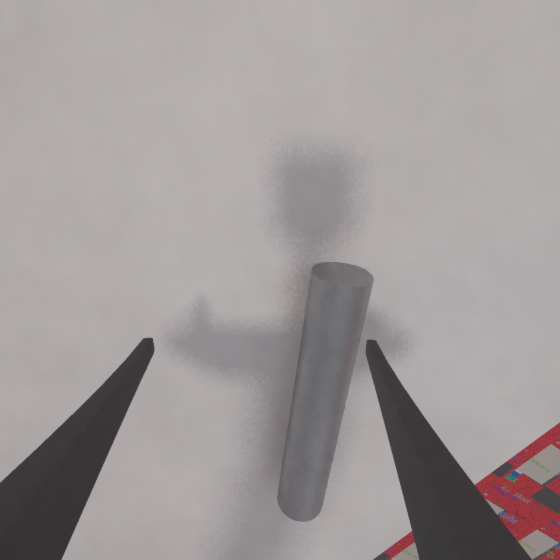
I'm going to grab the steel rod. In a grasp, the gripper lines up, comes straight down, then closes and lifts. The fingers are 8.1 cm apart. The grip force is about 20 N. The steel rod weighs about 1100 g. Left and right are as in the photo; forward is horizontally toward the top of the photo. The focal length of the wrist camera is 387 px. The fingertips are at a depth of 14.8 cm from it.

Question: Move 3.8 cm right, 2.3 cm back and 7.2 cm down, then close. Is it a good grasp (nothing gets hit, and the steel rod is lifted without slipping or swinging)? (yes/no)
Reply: no
